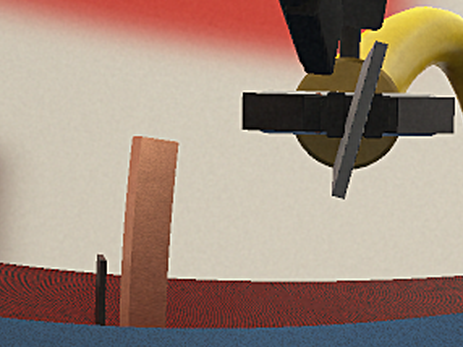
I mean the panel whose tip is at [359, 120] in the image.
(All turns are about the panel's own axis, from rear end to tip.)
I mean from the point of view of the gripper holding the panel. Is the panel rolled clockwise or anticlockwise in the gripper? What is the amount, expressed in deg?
14.9 degrees anticlockwise

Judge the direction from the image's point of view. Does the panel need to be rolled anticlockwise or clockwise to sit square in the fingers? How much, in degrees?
14.9 degrees anticlockwise

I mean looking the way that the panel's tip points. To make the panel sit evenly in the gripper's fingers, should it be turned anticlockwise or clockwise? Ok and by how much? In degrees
14.9 degrees clockwise

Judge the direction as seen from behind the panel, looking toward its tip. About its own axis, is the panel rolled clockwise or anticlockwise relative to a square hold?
anticlockwise
